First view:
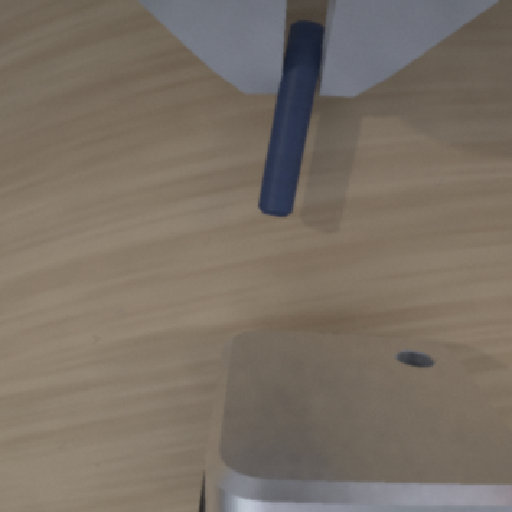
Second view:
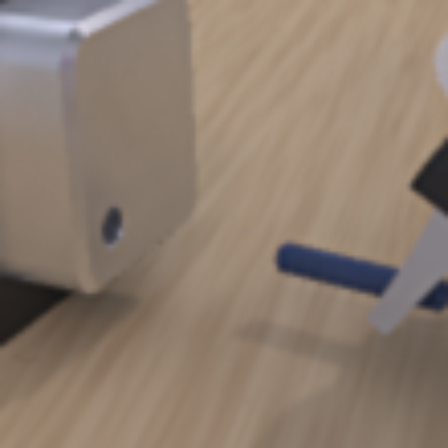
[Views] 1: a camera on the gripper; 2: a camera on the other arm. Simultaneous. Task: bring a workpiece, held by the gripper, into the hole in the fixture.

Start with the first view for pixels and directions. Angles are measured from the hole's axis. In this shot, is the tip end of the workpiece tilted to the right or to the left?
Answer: It's tilted to the left.
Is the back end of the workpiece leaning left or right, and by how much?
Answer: Right, 6.9°
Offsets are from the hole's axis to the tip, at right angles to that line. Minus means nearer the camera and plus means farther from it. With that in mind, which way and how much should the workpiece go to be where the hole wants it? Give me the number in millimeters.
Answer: -9.5 mm
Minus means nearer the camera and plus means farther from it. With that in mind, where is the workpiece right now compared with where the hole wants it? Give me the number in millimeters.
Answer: +9.5 mm
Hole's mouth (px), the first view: (414, 358)
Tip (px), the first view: (274, 214)
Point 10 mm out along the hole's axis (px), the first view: (423, 308)
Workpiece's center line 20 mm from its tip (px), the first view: (292, 115)
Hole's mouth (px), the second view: (113, 226)
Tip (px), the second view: (280, 256)
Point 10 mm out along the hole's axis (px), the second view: (158, 234)
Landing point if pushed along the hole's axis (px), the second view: (183, 238)
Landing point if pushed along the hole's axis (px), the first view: (268, 324)
